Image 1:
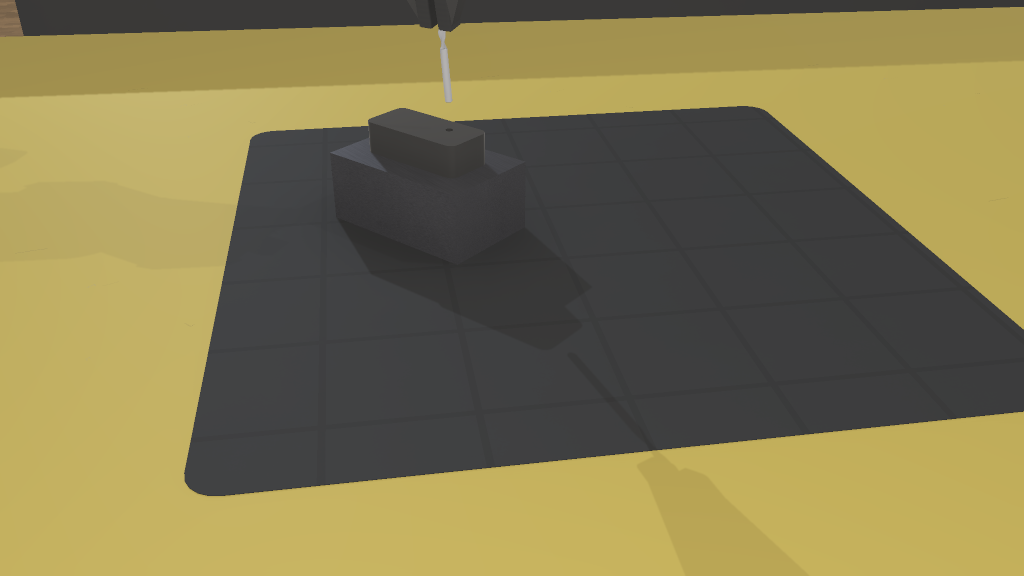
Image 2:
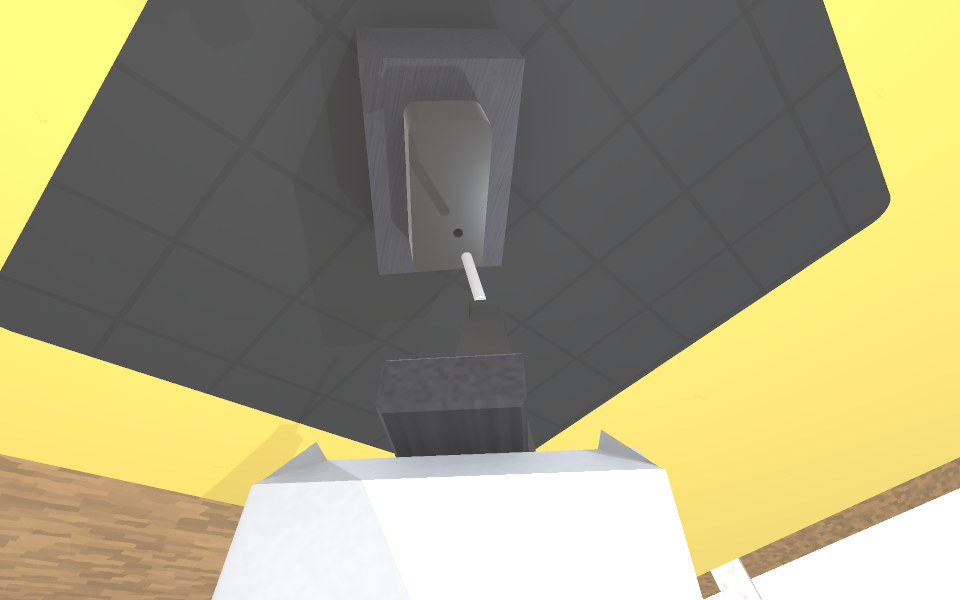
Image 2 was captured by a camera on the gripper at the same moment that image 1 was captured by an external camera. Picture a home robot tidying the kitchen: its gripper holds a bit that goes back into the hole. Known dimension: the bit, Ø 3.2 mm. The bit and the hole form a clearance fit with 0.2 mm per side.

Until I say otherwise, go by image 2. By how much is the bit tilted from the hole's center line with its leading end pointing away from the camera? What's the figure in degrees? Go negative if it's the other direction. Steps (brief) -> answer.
Leading end at [466, 256]
20 mm back along its center line: [478, 294]
If it were straight, that would be at [479, 298]
The difference has a component of 4.2 px towards the camera
At about 2.59 px/mm, that's 4.2 / 2.59 = 1.6 mm
Its rear end leans asin(1.6 / 20) = 5° that way, so its leading end points away from the camera
So: 5

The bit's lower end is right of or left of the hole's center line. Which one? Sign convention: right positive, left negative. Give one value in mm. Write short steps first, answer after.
Leading end at [466, 256], hole at [458, 233]
Gap along the axis ≈ 12.8 mm
Pushed straight in, it lands at [459, 233]
Its miss has a component of 1.4 px right
Scale that way ≈ 3.03 px/mm
Offset = 1.4 / 3.03 = 0.5 mm
So: 0.5
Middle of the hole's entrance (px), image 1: [449, 129]
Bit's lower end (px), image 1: [448, 101]
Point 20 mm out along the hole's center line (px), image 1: [447, 85]
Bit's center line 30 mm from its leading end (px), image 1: [441, 32]
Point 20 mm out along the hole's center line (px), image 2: [469, 270]
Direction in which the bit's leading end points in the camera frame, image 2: [-0.19, -0.60, 0.78]
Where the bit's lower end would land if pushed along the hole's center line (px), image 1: [449, 129]

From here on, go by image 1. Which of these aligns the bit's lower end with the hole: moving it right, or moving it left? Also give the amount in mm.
Left, 0.3 mm

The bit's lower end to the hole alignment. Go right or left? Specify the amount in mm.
Left, 0.3 mm
